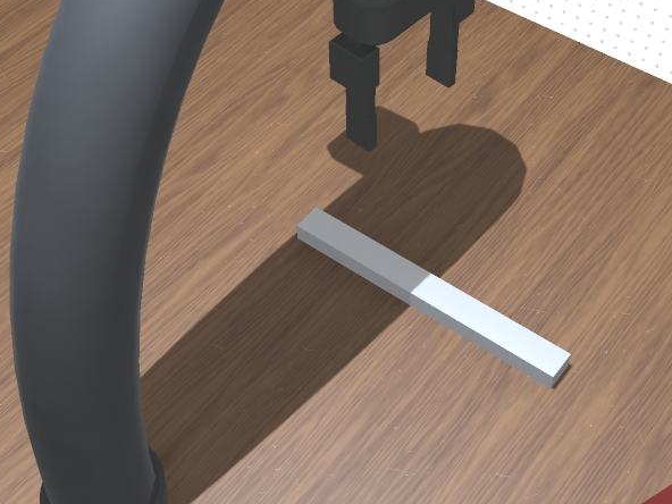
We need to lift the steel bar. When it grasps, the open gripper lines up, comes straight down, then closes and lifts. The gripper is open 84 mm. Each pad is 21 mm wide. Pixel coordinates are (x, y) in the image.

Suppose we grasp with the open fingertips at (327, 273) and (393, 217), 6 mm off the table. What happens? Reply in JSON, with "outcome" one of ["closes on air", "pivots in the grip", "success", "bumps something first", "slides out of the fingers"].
{"outcome": "pivots in the grip"}
